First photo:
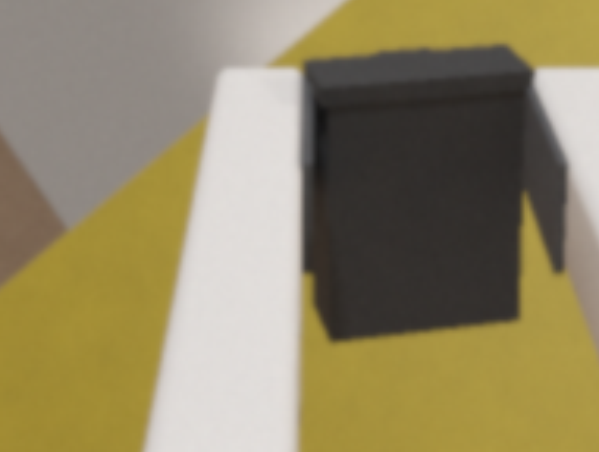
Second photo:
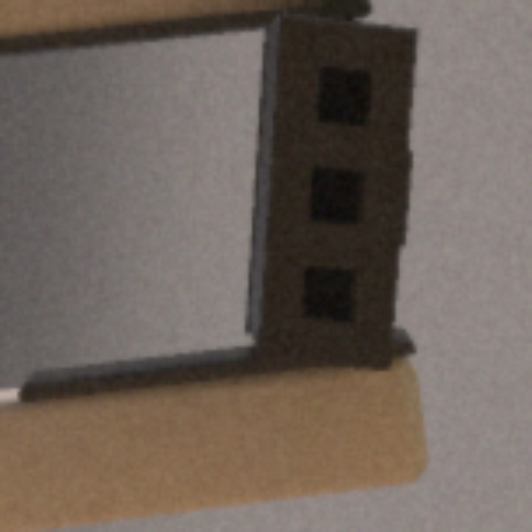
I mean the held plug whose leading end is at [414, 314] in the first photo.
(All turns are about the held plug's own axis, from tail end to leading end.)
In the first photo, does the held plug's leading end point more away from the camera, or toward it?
away

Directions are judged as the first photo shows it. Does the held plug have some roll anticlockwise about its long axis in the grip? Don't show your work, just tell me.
yes

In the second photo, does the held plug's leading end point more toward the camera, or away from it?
toward
